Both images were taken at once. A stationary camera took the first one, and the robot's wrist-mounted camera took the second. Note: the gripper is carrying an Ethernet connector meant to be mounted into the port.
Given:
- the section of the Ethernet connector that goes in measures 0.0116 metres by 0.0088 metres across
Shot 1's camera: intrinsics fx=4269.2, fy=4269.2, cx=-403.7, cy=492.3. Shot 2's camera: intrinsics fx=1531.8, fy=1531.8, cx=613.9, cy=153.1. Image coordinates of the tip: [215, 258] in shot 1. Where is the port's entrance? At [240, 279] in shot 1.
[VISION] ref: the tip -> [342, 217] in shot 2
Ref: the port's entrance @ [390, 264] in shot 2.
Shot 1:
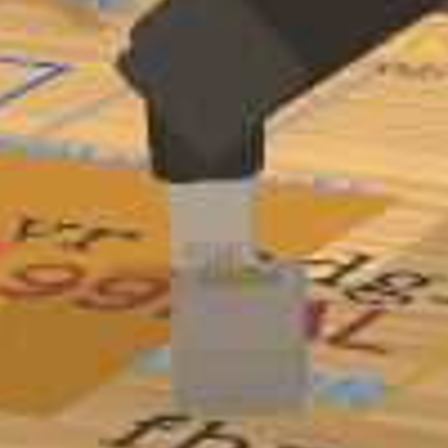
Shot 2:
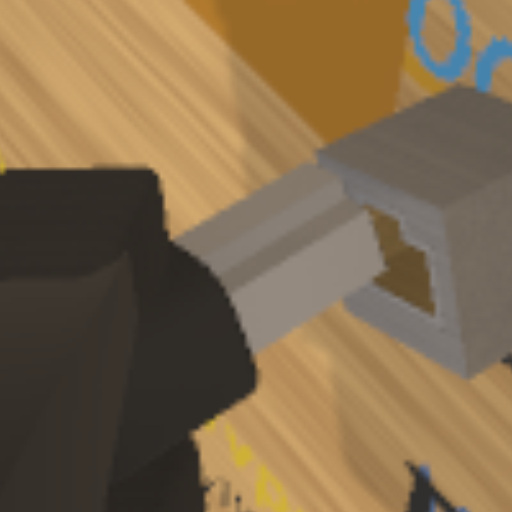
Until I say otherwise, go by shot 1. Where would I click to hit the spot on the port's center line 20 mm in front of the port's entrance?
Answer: [238, 145]
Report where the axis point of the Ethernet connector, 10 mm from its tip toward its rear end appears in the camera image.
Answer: [210, 195]
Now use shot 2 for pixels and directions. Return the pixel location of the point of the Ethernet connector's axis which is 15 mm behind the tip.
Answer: [200, 304]
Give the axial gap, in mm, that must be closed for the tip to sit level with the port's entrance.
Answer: 1.7 mm
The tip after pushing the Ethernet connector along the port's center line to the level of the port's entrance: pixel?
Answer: [357, 209]
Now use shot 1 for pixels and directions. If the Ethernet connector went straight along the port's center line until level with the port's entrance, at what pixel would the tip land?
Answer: [215, 270]
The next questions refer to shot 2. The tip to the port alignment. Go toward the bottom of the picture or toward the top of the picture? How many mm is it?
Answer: 5.7 mm down
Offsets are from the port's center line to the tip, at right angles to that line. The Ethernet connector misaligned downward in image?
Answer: No
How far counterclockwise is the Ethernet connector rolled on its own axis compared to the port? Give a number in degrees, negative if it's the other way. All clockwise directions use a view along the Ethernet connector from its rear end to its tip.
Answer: 0
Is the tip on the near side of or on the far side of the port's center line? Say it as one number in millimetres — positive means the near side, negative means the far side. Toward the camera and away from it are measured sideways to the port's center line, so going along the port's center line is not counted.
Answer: -0.7
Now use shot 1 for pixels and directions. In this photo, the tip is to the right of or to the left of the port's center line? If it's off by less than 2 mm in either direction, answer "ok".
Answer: left
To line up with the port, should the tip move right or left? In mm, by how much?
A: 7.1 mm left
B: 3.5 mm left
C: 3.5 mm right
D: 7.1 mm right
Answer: C
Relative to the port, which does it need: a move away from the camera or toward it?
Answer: toward
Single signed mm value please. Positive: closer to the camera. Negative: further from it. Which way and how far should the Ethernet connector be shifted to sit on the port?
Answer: 4.6
